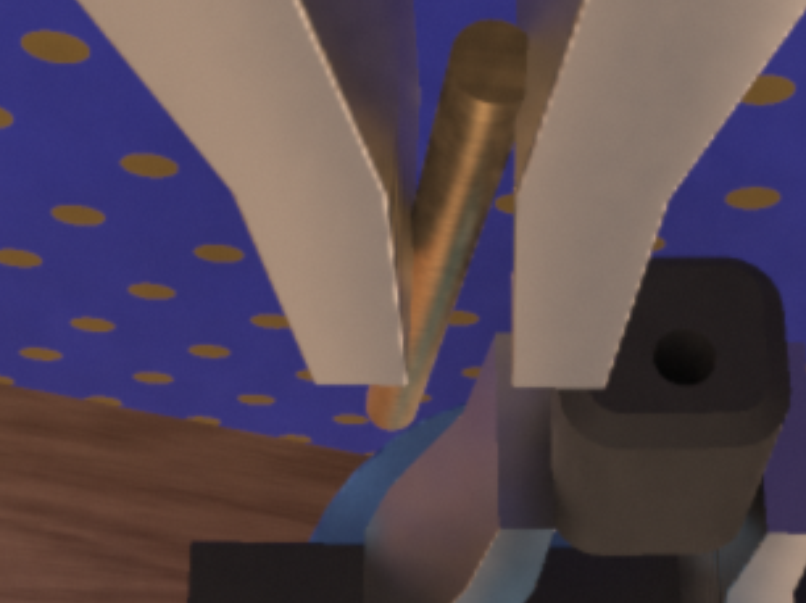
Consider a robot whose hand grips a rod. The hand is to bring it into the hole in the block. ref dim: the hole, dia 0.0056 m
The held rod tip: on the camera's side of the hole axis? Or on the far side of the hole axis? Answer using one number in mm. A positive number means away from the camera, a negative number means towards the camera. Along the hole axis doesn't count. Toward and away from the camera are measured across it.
-7.5
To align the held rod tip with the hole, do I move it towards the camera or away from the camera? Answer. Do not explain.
away
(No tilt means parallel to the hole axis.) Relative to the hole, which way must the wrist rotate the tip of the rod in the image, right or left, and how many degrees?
Right, 9 degrees
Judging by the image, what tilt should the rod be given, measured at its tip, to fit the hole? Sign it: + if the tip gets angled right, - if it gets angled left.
9°
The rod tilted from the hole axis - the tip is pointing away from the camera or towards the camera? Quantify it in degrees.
9° away
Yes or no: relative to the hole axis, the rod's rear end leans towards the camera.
yes
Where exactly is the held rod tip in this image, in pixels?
(391, 405)
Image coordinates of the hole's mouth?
(684, 357)
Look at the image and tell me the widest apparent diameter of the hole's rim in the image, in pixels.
64
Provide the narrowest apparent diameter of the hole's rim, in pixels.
56
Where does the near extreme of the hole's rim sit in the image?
(684, 385)
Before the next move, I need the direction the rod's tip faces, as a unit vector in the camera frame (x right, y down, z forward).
[-0.16, 0.16, 0.97]
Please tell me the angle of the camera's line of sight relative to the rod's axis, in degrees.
16
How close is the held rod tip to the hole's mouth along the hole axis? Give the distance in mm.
2.7 mm
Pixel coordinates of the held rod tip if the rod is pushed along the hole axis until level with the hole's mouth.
(393, 418)
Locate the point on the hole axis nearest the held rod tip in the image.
(688, 342)
